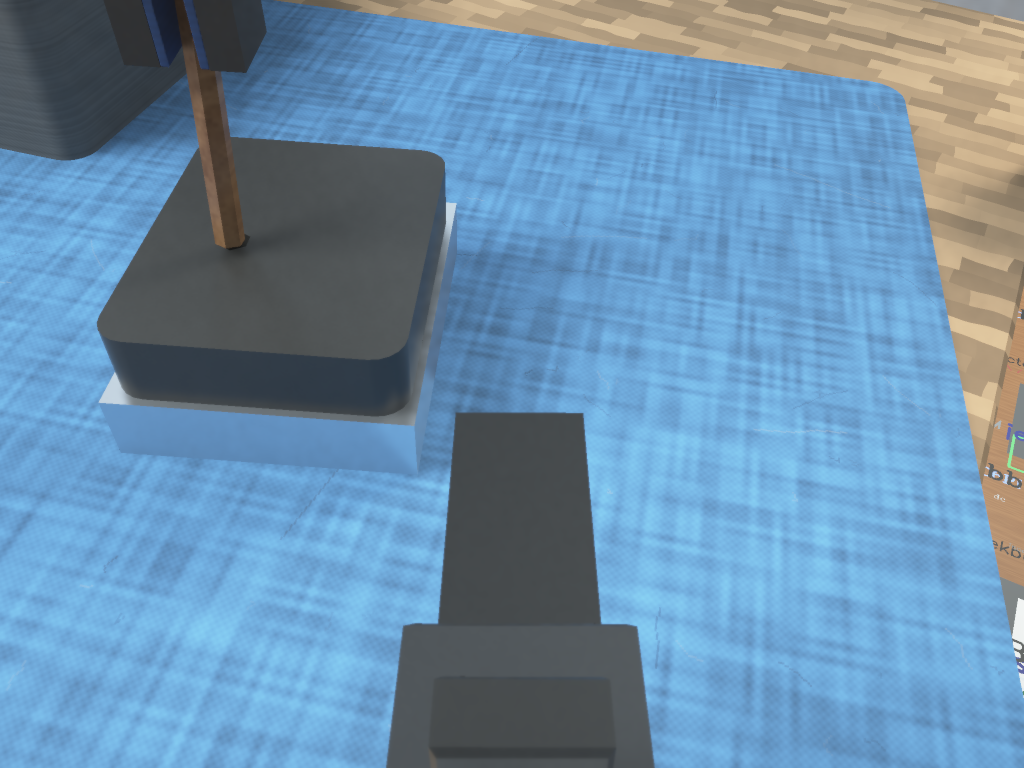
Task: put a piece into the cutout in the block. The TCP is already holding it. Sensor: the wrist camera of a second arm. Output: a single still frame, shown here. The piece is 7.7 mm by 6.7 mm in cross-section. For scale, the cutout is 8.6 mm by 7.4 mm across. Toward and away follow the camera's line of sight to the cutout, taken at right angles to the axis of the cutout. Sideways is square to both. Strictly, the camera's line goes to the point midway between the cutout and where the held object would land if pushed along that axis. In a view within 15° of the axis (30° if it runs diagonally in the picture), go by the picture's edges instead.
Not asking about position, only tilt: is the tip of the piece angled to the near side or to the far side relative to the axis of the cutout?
near side
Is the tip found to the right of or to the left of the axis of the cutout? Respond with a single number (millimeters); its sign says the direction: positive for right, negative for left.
-1.1
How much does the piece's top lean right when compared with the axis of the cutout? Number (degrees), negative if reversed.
4
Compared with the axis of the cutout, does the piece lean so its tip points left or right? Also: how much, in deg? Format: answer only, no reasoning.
4° left
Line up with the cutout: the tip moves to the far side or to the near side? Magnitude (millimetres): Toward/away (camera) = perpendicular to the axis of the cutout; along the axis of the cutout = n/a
3.5 mm to the far side
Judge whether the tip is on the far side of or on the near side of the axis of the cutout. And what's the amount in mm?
3.5 mm to the near side
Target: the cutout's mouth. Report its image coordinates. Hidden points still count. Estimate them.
(234, 240)
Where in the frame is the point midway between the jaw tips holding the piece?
(197, 48)
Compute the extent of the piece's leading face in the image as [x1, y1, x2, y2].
[216, 236, 244, 249]
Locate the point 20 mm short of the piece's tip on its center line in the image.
(219, 170)
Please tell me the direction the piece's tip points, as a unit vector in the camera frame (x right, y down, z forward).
[-0.06, 0.80, 0.60]
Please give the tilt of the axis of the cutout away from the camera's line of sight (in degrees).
54
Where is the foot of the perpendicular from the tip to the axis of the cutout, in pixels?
(232, 234)
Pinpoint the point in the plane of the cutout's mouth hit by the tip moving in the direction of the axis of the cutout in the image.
(232, 249)
